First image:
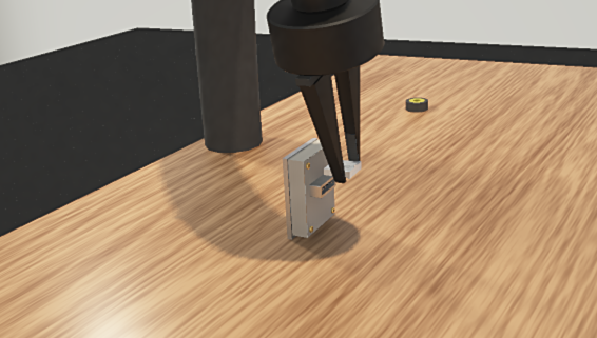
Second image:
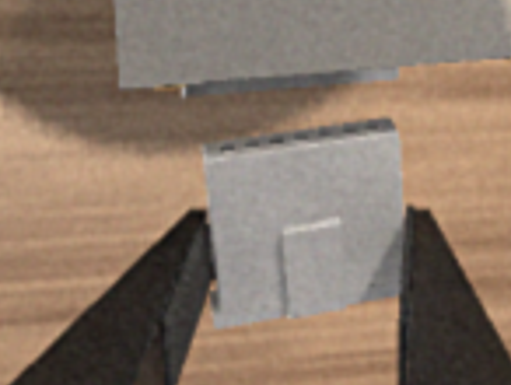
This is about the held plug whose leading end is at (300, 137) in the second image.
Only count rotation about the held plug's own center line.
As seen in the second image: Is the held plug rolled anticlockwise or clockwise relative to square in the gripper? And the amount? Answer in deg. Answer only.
Anticlockwise, 14°
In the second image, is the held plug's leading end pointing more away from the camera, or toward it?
Toward
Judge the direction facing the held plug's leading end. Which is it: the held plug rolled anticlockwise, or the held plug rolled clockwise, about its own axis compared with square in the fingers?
Anticlockwise
